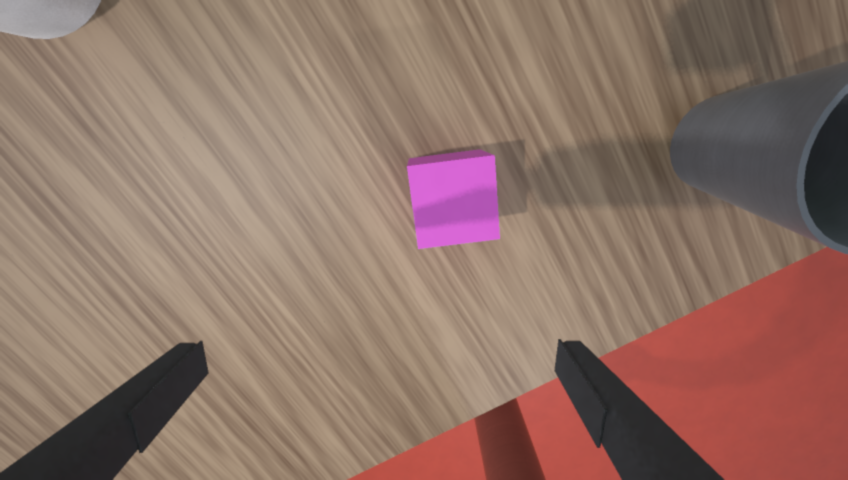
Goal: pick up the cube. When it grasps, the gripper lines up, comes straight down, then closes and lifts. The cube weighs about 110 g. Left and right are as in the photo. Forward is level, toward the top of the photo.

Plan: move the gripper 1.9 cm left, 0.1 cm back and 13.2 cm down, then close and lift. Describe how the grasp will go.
A finger hits the cube on the way in.
